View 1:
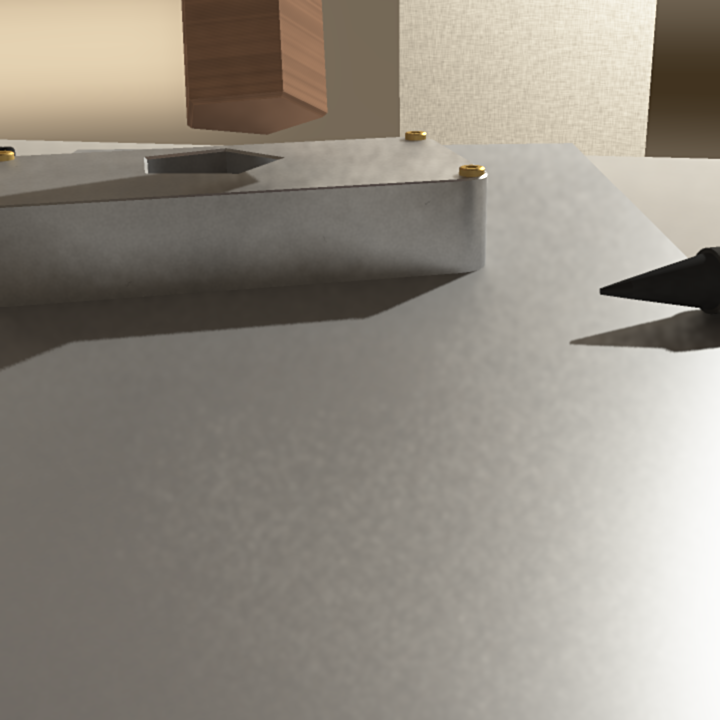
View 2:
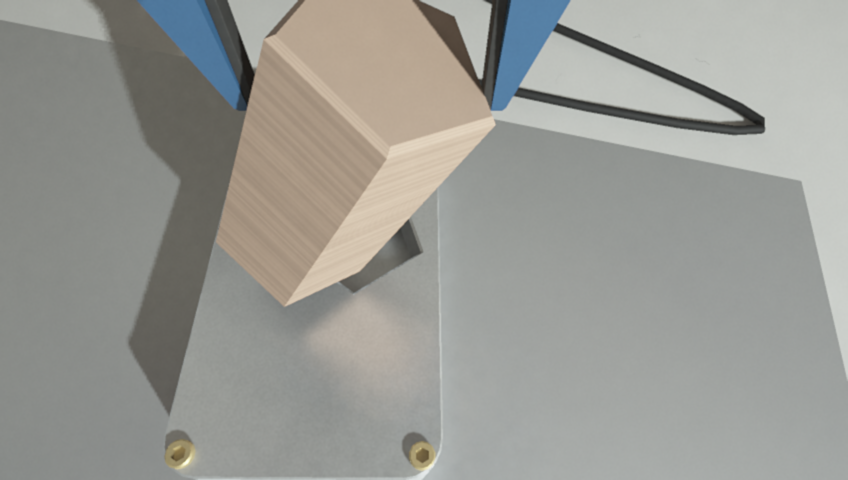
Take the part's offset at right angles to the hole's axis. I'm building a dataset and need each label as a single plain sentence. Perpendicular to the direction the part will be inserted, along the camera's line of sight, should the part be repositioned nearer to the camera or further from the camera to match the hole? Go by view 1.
It should be repositioned further from the camera.

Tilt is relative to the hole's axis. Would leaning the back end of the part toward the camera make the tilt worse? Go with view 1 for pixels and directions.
No

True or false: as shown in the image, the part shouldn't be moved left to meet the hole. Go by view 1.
False
